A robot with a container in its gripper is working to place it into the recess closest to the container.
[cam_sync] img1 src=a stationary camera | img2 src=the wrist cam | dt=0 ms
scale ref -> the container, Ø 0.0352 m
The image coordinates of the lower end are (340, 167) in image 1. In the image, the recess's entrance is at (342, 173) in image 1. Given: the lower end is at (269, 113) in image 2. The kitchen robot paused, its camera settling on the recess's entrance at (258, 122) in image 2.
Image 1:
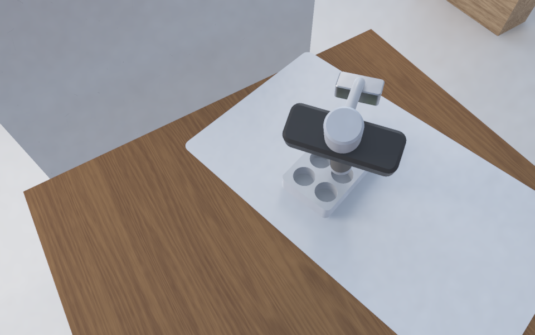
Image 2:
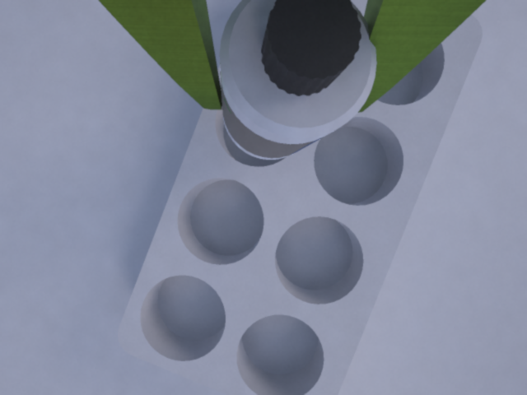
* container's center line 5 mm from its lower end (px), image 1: (340, 165)
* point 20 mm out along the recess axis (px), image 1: (344, 167)
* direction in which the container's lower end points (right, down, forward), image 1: [0.15, 0.58, 0.80]
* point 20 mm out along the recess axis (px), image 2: (255, 112)
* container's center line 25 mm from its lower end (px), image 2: (278, 96)
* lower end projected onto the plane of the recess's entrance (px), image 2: (270, 123)
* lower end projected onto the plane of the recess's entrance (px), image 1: (339, 173)
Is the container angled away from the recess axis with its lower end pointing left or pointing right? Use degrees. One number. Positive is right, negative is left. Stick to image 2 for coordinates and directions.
-8.3
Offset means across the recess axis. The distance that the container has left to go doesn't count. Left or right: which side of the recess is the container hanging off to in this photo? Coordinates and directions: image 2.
right
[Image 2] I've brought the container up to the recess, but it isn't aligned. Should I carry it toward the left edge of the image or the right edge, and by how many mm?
The left edge, 5.1 mm
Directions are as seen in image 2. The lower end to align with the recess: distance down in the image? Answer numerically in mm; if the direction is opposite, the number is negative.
-0.1
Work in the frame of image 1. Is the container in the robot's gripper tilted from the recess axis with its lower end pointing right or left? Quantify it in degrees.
8.2° right
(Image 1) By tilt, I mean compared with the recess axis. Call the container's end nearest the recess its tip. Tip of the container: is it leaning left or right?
Right.
